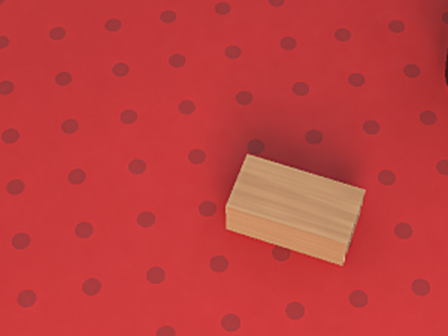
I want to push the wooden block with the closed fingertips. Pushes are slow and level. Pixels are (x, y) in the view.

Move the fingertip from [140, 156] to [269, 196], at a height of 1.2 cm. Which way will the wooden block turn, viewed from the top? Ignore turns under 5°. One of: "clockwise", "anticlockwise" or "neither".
neither
